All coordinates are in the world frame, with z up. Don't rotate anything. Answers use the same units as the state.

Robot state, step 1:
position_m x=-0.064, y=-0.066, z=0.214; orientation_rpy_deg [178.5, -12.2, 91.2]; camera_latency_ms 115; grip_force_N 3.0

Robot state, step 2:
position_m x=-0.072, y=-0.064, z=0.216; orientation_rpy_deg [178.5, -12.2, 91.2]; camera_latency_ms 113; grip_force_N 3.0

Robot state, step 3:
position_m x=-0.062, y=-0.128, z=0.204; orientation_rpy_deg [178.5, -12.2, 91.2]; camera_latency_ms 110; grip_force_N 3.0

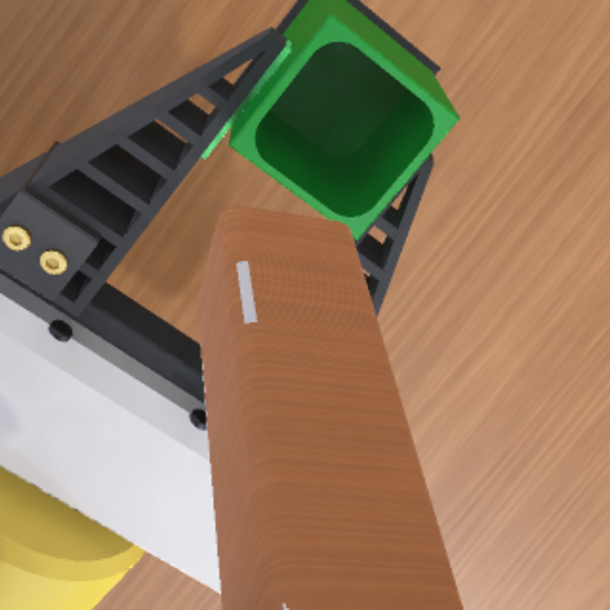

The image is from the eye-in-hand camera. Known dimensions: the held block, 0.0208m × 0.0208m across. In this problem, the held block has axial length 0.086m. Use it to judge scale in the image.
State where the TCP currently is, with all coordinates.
x=-0.062, y=-0.128, z=0.204

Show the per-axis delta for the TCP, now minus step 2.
x=0.010, y=-0.064, z=-0.012

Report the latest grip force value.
3.0 N

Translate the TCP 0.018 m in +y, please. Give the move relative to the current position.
x=0.000, y=0.018, z=0.000
